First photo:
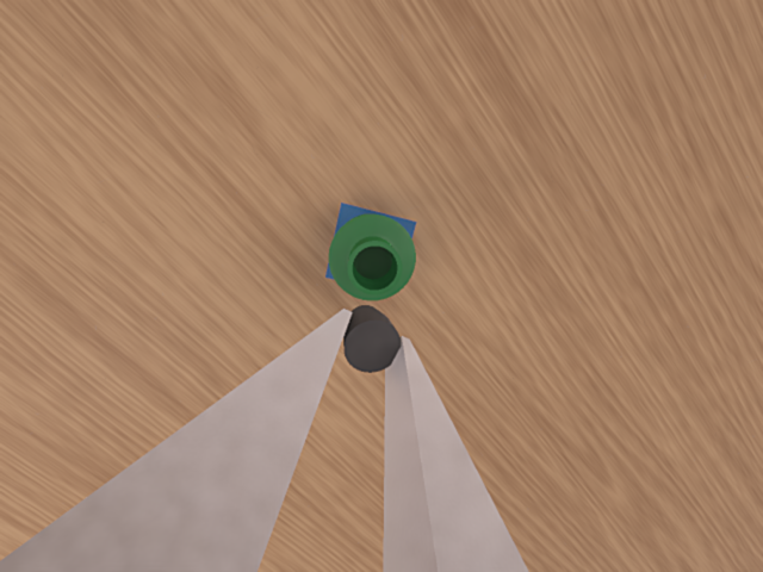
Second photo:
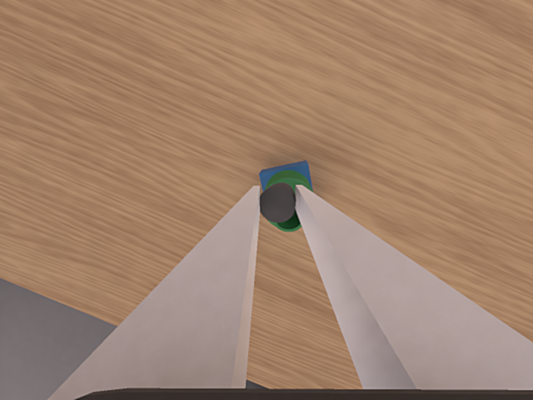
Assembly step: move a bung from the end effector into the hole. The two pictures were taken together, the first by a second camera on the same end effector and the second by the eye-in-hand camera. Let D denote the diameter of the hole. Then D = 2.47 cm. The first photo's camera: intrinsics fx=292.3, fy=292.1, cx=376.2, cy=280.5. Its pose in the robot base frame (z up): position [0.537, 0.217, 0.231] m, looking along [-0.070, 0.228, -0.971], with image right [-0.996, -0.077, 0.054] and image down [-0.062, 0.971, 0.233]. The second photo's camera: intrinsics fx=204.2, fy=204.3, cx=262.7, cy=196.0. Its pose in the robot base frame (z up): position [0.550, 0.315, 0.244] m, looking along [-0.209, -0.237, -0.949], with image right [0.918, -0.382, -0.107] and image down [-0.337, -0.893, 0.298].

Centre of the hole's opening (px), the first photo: (374, 268)
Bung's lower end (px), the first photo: (364, 321)
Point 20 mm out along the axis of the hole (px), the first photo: (377, 276)
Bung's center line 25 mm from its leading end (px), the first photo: (372, 344)
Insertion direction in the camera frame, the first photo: [-0.05, -0.23, 0.97]
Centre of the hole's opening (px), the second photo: (288, 216)
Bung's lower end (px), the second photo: (282, 193)
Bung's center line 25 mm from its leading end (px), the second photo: (276, 204)
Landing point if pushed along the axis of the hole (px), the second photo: (282, 189)
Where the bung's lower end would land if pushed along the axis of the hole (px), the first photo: (364, 312)
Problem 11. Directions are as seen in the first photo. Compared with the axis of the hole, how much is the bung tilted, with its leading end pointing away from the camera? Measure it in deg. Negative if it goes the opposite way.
-3.7
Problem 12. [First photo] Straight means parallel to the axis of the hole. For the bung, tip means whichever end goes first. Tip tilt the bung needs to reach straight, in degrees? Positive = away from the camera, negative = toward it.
+3.7°
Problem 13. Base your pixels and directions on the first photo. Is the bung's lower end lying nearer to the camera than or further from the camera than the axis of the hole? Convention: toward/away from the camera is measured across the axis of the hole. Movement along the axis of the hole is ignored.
Further
